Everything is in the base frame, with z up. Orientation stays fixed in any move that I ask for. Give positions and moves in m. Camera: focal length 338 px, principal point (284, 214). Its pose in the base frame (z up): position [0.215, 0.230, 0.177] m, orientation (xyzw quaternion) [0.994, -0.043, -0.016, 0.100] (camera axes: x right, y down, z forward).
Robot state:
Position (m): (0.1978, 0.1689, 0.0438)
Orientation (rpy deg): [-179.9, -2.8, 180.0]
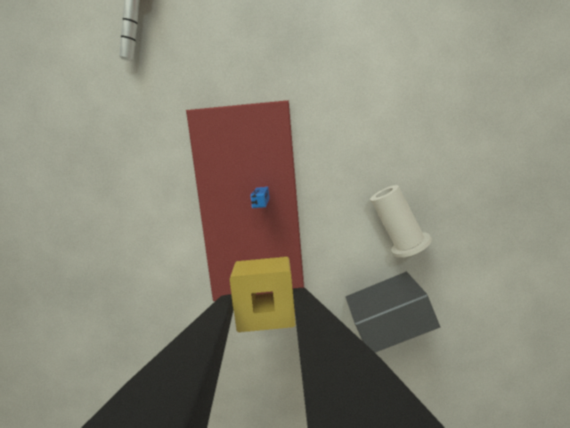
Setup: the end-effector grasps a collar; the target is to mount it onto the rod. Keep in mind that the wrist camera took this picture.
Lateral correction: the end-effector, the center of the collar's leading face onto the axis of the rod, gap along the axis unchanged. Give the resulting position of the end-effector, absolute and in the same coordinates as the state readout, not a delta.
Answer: (0.1983, 0.2066, 0.0438)
